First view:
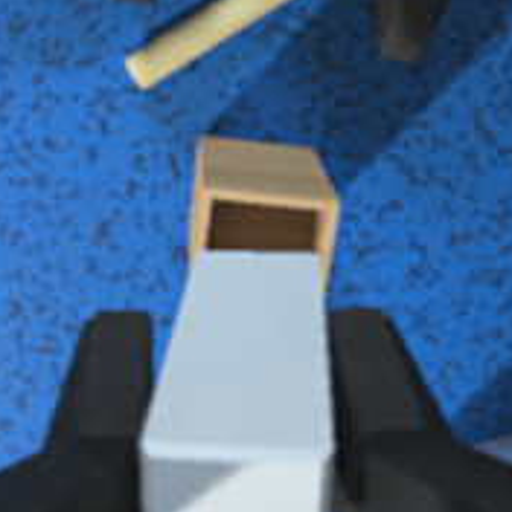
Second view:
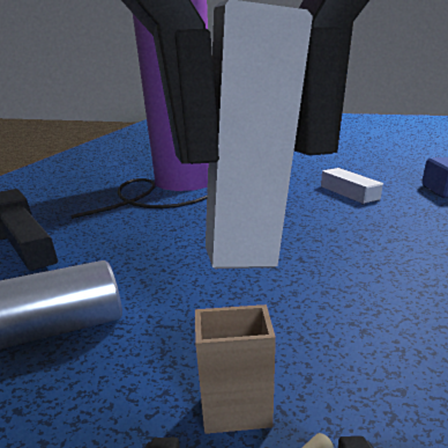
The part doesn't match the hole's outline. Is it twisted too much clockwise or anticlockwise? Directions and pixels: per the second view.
anticlockwise
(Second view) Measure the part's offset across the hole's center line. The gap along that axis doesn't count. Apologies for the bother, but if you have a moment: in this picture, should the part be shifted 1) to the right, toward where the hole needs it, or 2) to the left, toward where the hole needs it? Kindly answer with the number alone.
2
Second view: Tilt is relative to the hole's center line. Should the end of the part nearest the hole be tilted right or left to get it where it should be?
right
